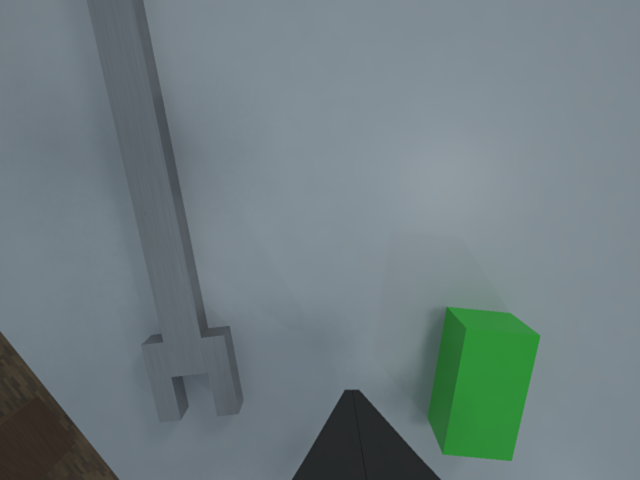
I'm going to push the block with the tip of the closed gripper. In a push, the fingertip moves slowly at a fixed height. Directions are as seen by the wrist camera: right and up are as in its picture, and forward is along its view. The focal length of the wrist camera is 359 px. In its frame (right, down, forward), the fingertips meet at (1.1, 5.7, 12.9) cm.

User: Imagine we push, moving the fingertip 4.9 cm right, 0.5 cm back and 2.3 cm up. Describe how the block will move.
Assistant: It slides, and turns clockwise by about 30° (seen from above).

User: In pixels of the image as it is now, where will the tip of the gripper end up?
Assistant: (495, 337)

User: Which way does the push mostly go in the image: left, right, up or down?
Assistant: right

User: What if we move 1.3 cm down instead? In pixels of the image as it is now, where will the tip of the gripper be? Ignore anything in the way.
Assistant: (351, 433)
